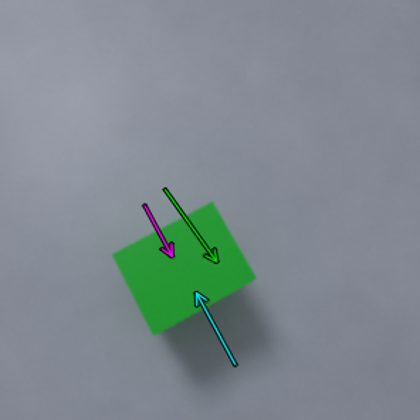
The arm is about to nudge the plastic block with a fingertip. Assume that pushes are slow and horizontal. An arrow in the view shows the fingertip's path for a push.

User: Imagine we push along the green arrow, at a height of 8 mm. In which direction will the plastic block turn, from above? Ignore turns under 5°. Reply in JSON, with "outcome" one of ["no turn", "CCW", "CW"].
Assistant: {"outcome": "CW"}
